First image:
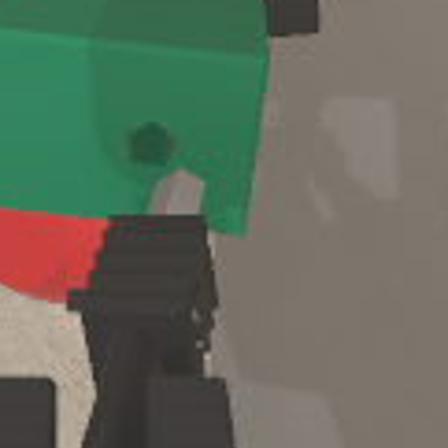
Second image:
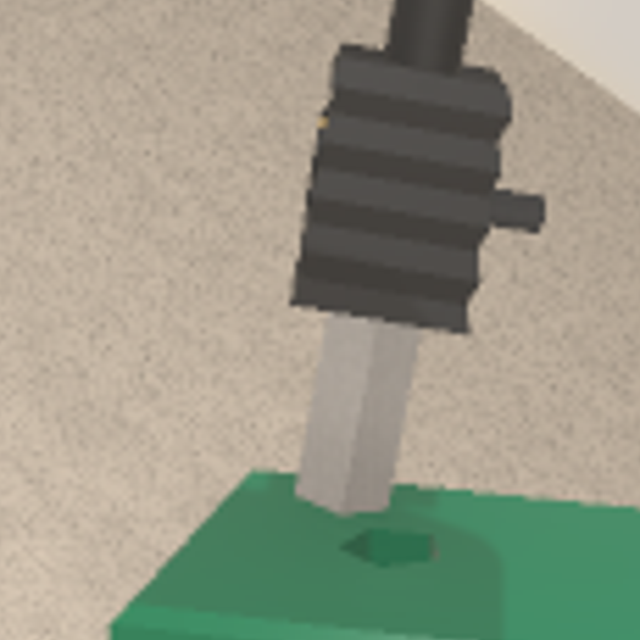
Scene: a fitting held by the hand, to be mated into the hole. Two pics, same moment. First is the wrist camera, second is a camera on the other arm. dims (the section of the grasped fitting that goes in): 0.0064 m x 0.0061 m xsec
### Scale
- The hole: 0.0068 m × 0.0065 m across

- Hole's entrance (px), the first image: x=150, y=145
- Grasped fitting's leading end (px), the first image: x=182, y=188
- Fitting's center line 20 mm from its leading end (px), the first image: x=154, y=293
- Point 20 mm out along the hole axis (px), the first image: x=143, y=244
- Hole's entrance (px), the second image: x=392, y=547
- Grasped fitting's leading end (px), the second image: x=340, y=497
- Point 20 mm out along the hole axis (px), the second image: x=403, y=242
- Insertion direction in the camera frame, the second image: [-0.04, 0.99, 0.12]
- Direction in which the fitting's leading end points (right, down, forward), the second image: [-0.18, 0.98, 0.11]
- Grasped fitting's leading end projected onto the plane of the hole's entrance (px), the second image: x=340, y=512
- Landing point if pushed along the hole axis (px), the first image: x=182, y=183
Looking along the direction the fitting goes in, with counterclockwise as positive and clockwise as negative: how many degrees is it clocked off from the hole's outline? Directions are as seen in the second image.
14°
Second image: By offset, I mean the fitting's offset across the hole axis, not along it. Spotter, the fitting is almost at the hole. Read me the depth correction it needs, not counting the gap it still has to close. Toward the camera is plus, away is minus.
+6.0 mm
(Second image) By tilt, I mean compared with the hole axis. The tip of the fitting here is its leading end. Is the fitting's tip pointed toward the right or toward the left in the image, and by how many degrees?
Toward the left, 8°
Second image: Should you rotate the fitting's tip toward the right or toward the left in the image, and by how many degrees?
Toward the right, 8°
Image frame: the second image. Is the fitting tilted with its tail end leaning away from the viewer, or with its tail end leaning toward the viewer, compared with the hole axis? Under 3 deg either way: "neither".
neither
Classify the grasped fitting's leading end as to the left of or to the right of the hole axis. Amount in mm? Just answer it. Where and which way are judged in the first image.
4.4 mm right
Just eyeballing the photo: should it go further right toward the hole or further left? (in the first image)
It should go further left.
